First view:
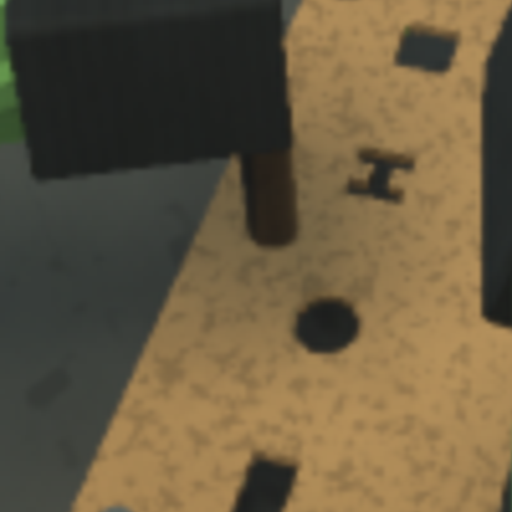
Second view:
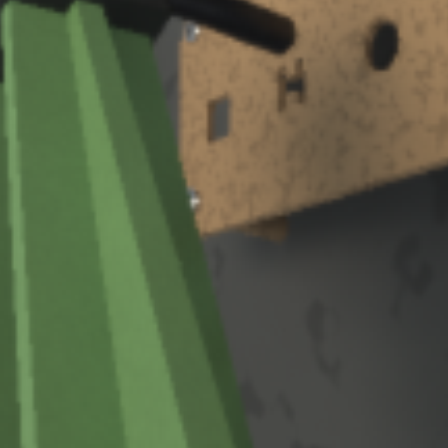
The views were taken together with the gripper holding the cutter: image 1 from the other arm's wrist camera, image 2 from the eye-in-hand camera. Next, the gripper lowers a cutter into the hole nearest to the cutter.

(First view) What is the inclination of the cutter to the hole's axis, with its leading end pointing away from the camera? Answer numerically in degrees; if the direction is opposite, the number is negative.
4
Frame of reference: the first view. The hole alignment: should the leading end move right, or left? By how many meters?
right, 0.0050 m
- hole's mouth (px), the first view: x=326, y=321
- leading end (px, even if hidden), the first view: x=273, y=229
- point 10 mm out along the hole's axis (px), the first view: x=322, y=267
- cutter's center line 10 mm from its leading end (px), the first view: x=268, y=174
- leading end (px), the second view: x=285, y=37
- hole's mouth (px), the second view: x=378, y=44
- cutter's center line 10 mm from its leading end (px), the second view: x=226, y=14
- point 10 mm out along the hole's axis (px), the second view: x=321, y=25
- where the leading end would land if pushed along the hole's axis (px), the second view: x=390, y=70
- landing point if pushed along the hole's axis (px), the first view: x=283, y=326
